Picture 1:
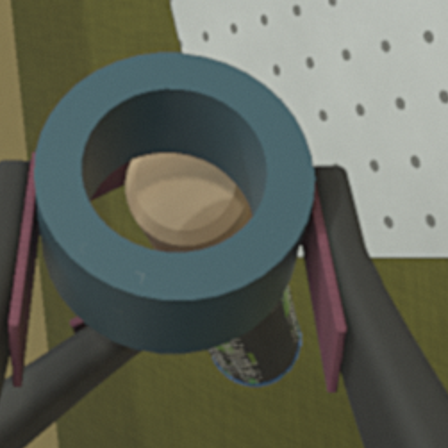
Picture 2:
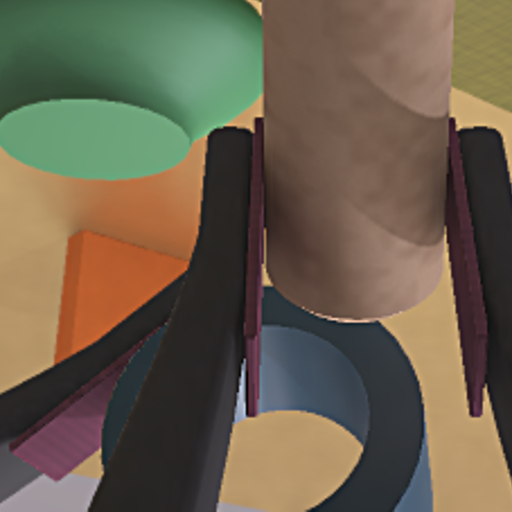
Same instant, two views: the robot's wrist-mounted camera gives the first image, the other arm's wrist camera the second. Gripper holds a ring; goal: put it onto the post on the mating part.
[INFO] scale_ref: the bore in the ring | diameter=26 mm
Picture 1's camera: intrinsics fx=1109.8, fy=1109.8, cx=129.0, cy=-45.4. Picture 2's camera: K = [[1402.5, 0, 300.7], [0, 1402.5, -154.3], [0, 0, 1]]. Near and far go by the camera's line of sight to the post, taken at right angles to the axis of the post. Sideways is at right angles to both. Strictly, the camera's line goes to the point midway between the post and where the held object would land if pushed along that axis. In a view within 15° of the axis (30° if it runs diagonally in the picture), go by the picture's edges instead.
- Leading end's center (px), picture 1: (169, 227)
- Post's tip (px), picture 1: (185, 180)
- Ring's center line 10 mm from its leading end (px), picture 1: (171, 195)
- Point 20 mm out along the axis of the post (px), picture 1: (168, 140)
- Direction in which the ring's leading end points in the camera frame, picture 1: [-0.01, 0.66, 0.76]
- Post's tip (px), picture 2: (353, 274)
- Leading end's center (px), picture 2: (261, 418)
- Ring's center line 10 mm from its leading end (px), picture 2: (271, 465)
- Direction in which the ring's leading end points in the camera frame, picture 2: [-0.11, -0.81, -0.57]
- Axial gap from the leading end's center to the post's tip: 16 mm
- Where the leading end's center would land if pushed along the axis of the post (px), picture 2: (260, 307)
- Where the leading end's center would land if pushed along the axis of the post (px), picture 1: (183, 254)
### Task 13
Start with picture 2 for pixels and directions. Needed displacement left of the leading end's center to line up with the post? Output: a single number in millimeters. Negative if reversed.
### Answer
-11
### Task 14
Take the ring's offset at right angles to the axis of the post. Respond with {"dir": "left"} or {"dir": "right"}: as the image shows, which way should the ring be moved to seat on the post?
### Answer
{"dir": "right"}
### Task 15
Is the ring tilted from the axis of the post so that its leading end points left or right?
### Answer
Left
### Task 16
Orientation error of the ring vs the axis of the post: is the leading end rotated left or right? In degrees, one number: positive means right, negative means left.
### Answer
-6
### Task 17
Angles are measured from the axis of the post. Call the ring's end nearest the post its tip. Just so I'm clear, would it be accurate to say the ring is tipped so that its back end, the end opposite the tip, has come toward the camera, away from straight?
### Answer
No
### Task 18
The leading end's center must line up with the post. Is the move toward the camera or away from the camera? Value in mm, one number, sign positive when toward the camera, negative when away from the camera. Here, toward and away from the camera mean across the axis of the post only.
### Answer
-6
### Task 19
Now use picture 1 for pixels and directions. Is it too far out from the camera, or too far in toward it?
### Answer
Too far in toward the camera, 11 mm.
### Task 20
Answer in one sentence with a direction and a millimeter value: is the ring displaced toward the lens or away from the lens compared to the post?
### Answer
It is displaced 11 mm toward the lens.
